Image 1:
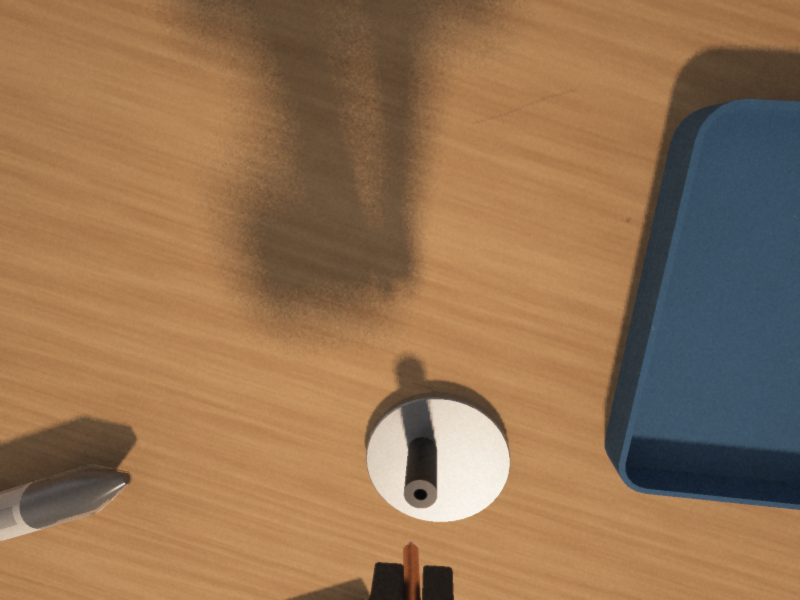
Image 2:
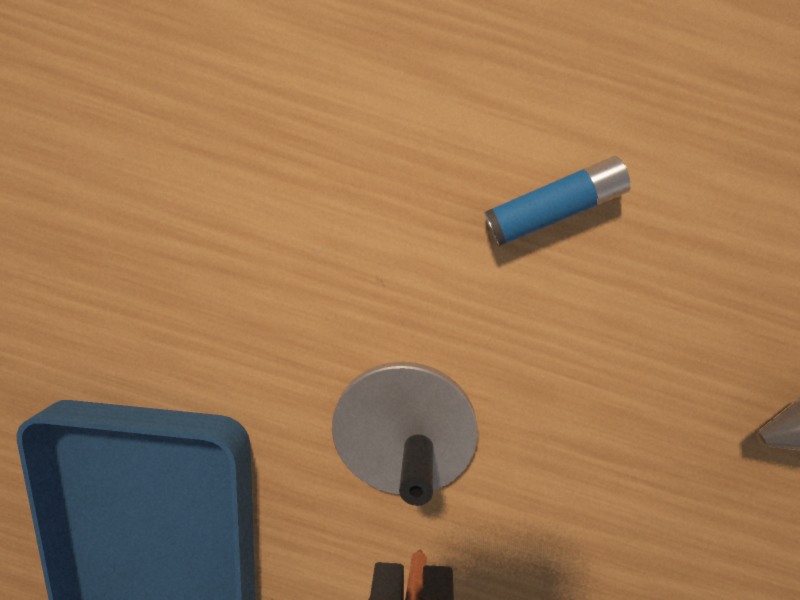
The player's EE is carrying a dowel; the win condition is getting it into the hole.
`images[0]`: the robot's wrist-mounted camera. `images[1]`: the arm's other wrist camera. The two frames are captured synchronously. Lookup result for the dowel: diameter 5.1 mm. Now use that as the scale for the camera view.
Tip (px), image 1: (410, 543)
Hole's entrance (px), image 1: (420, 494)
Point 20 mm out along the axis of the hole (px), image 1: (418, 533)
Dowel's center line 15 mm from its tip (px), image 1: (411, 581)
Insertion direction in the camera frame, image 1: [0.08, -0.28, 0.96]
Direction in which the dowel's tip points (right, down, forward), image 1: [0.01, -0.29, 0.96]
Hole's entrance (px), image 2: (416, 491)
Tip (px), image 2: (420, 550)
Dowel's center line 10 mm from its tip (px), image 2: (416, 575)
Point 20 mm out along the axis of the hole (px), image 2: (413, 530)
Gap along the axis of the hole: 26.6 mm
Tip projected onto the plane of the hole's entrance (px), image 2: (422, 496)
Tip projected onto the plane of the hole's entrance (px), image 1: (414, 489)
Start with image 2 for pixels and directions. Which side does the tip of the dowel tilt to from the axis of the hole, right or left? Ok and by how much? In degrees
4 degrees right
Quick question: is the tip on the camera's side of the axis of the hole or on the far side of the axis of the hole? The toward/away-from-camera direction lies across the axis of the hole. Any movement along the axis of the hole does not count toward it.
Far side
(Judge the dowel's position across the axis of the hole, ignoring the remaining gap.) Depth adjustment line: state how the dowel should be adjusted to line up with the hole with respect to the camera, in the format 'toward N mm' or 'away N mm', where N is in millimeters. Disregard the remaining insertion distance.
toward 2.1 mm
